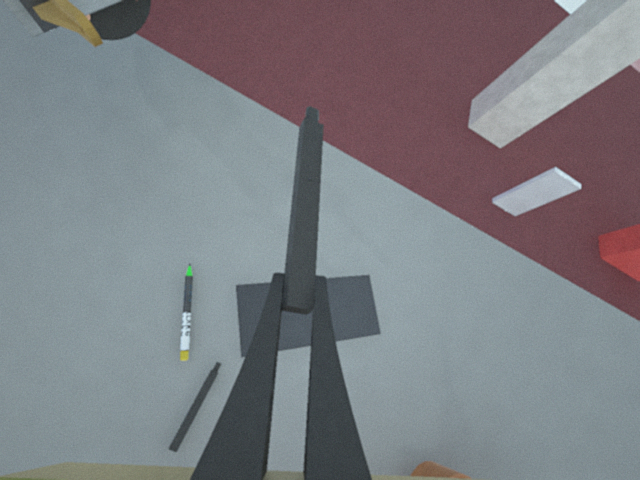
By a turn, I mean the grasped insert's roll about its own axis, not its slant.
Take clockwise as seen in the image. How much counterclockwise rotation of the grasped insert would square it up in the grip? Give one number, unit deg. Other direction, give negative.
21
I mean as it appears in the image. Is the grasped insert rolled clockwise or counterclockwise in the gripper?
Clockwise
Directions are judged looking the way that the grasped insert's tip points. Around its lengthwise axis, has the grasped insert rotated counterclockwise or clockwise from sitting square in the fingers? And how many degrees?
21 degrees clockwise
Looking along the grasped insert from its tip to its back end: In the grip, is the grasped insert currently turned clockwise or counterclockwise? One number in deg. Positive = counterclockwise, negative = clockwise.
21
